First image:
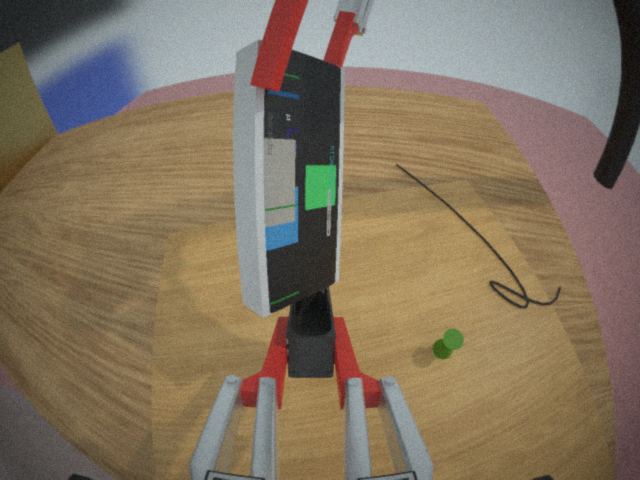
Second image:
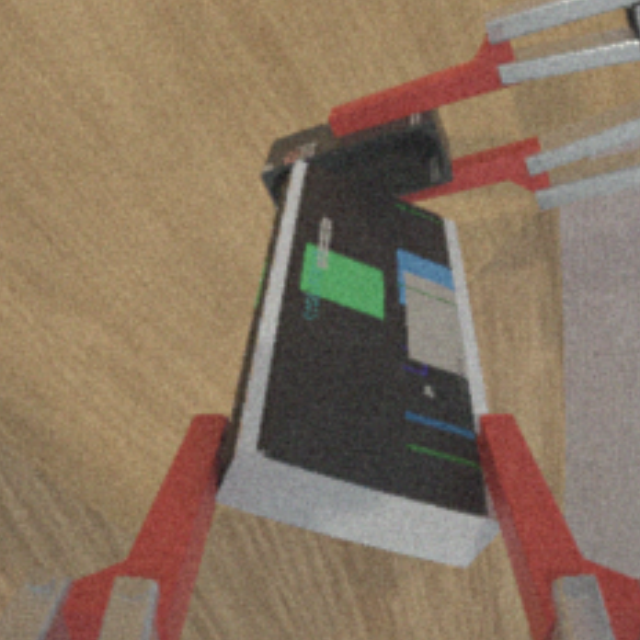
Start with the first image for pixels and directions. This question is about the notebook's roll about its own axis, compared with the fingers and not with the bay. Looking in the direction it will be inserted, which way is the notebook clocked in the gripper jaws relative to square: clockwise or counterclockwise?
Clockwise
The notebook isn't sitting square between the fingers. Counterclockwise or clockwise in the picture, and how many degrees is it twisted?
Clockwise, 23°
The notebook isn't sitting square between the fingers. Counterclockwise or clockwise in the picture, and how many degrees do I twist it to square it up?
Counterclockwise, 23°
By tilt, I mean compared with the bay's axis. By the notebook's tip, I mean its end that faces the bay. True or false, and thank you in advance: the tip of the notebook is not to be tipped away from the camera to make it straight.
True
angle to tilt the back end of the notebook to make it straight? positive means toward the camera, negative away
-2°
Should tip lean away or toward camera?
toward
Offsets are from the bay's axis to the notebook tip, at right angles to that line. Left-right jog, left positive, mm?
-9.0 mm
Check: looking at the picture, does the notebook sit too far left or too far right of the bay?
Too far left
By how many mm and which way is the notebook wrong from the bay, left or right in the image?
9.0 mm left
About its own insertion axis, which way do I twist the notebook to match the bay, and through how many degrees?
Counterclockwise, through 44 degrees.
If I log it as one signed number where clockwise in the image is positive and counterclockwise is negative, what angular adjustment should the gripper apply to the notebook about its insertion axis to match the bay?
-44°
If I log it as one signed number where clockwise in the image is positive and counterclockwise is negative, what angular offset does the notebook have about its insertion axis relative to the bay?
44°
